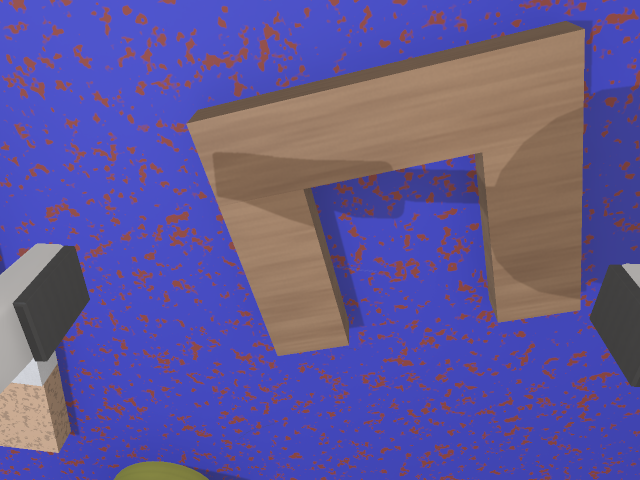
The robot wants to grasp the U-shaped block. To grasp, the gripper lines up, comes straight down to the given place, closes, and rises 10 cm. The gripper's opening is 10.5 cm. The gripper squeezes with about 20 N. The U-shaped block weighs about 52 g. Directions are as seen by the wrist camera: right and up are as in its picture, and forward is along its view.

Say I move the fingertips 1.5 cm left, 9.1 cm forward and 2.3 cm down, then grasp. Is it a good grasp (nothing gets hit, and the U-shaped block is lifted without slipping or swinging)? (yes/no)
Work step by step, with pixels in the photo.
Open fingertips: [153, 317] and [426, 328]
Their height above the table: 0.4 cm
Way in: clear.
The fingers overlap it by 0.9 cm from their tips.
Width at the pads: 2.8 cm
Once gripped, the pads press on it about 5° from head-on.
Weight: about 52 g
Center of mass: [395, 195], 6.3 cm horizontally from the middle of where it's gripped
The pads can hold that.
Answer: yes

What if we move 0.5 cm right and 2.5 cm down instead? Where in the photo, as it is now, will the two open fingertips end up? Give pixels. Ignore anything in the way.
[107, 394] and [621, 417]

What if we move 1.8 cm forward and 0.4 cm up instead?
[118, 251] and [555, 266]
